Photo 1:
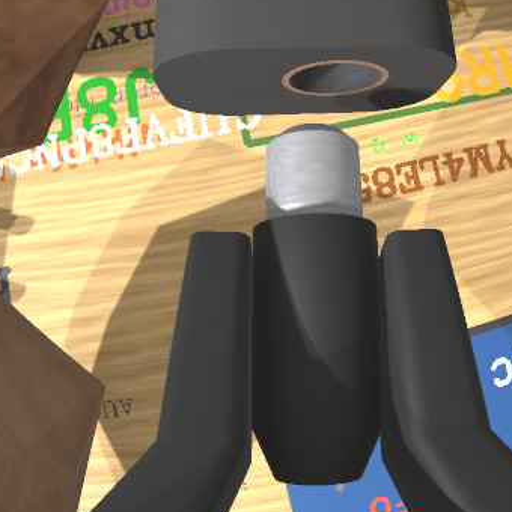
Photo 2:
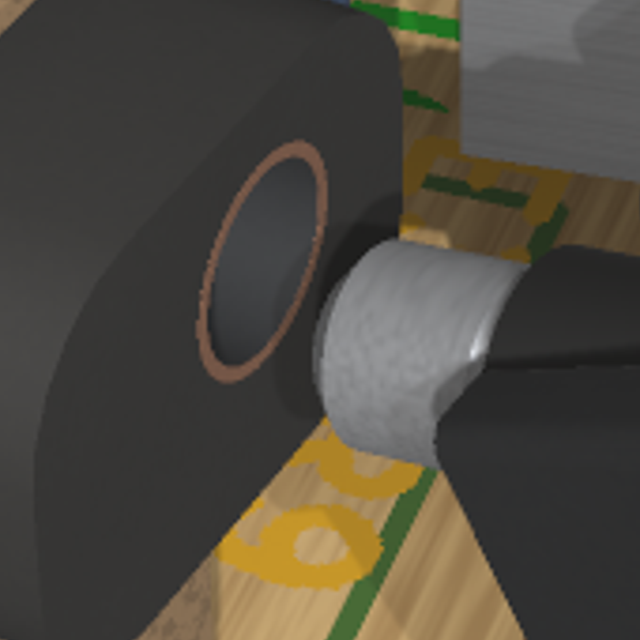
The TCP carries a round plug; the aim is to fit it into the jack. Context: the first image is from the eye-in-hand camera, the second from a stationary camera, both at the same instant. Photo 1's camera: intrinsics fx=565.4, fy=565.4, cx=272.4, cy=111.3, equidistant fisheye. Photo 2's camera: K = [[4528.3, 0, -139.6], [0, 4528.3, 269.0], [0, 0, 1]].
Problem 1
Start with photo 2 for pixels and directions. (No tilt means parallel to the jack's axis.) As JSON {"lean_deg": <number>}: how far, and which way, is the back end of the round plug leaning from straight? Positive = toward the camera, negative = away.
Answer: {"lean_deg": 9}
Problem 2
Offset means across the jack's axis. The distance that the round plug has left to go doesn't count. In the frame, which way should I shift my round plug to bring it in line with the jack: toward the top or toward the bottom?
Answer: top
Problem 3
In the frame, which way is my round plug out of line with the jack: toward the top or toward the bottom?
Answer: bottom
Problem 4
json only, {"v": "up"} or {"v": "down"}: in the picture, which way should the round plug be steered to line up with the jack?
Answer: {"v": "up"}
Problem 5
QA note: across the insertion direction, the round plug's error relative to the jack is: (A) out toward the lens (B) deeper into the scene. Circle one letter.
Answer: A
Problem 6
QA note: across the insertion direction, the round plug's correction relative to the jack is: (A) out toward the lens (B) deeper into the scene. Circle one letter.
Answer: B
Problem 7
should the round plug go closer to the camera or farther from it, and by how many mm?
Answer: farther from the camera, 3.1 mm
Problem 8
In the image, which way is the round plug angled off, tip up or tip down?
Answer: Tip down
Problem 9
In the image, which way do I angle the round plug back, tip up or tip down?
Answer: Tip up
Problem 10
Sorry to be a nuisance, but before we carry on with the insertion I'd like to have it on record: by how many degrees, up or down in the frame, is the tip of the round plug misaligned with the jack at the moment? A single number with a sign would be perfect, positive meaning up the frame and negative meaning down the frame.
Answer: -7°
